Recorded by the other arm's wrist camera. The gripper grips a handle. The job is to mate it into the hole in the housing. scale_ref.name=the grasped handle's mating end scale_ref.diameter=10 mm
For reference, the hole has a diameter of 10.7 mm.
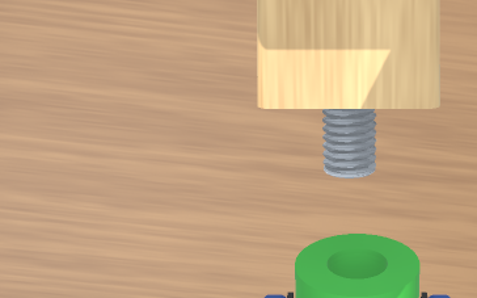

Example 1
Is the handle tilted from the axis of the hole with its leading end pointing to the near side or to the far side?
Near side
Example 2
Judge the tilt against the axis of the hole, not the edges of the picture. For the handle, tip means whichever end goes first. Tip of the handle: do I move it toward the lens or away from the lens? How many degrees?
Away from the lens, 4.9°
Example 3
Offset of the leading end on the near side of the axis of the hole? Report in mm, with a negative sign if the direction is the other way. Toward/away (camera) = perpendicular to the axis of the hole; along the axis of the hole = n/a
-13.9
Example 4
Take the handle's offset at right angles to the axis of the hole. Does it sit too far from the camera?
Yes.
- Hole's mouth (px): [357, 263]
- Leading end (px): [349, 170]
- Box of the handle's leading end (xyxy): [323, 161, 375, 178]
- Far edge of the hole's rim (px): [357, 248]
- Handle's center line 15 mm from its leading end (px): [349, 91]
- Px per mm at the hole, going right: 5.7
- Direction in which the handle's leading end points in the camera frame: [0.00, 0.96, 0.28]
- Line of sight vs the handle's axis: 71.0 deg
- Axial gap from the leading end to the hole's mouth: 11.6 mm
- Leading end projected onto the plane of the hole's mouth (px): [349, 226]
